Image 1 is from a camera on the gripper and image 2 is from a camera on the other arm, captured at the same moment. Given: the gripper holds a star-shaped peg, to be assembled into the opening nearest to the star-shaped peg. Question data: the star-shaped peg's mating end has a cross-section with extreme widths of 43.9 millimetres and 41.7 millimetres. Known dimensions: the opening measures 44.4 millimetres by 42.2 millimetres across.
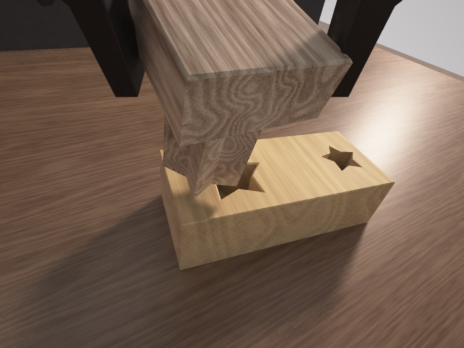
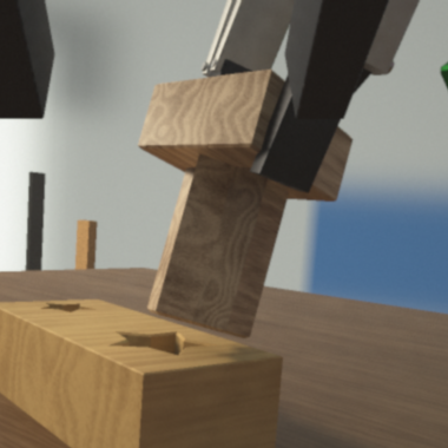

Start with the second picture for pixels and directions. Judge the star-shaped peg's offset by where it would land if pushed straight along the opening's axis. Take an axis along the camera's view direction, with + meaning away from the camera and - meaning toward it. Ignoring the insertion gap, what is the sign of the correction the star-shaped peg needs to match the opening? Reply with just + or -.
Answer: +

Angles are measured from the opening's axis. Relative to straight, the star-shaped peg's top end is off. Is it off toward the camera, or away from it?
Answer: away

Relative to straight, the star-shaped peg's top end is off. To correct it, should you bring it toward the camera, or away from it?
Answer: toward

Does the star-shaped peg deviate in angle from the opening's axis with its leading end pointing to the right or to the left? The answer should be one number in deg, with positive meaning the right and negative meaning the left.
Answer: -12

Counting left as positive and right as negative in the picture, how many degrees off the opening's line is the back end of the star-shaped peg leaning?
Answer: -12°

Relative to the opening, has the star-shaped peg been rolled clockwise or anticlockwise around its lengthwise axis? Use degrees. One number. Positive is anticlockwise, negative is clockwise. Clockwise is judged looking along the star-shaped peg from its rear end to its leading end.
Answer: 8
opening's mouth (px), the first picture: (231, 174)
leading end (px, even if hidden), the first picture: (202, 167)
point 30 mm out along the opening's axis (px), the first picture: (238, 135)
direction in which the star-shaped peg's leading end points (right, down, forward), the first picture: [-0.22, 0.56, 0.80]
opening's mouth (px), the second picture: (159, 341)
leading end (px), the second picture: (195, 324)
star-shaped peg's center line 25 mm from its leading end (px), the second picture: (211, 264)
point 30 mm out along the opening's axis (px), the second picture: (164, 271)
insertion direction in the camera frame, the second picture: [-0.06, 0.99, 0.11]
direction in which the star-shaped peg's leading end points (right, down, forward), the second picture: [-0.27, 0.96, -0.05]
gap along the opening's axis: 10.8 mm
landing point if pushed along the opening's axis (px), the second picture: (193, 351)
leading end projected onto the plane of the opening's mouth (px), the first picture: (201, 181)

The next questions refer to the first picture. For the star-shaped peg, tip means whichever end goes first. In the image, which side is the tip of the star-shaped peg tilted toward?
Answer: Left

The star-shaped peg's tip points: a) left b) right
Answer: a
